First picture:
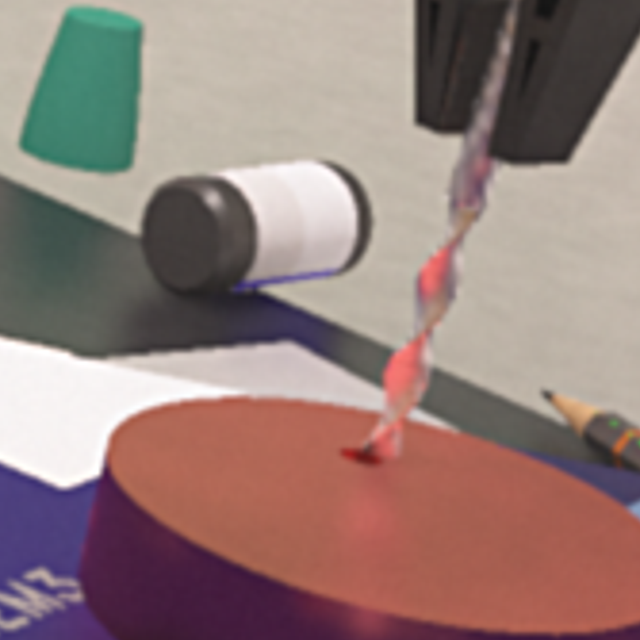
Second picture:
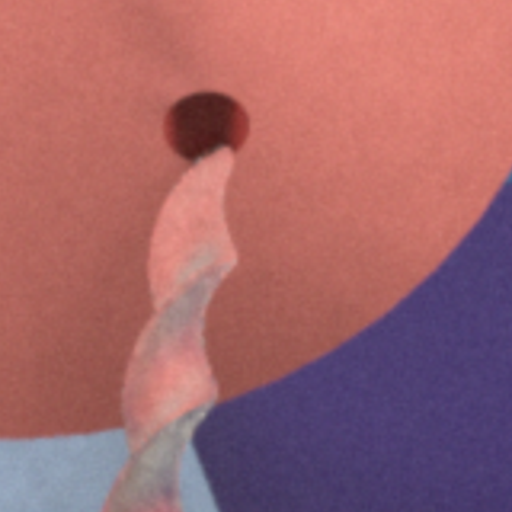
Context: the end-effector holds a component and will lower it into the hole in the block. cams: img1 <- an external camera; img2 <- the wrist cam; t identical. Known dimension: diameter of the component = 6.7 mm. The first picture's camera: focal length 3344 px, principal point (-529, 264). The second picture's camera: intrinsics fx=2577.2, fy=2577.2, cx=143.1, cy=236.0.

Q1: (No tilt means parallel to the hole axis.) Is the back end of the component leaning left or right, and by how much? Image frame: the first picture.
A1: Right, 4°
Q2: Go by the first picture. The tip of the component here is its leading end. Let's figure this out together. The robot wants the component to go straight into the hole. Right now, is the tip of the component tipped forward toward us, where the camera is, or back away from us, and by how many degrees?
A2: Back away from us, 7 degrees.
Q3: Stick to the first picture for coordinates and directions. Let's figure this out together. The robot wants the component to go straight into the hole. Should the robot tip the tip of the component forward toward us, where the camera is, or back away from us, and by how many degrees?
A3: Forward toward us, 7 degrees.
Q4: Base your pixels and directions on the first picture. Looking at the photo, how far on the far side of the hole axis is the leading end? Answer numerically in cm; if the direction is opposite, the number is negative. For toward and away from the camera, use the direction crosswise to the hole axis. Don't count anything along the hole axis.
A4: 0.36
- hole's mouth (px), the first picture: (360, 456)
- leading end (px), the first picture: (381, 451)
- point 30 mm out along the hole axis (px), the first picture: (404, 279)
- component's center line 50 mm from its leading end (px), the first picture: (475, 172)
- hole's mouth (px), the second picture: (206, 127)
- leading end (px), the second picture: (207, 177)
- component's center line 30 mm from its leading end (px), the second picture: (167, 414)
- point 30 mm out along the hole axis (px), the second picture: (224, 380)
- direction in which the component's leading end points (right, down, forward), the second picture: [0.11, -0.57, 0.82]
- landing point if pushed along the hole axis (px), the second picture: (206, 174)
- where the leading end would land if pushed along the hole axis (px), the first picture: (380, 454)
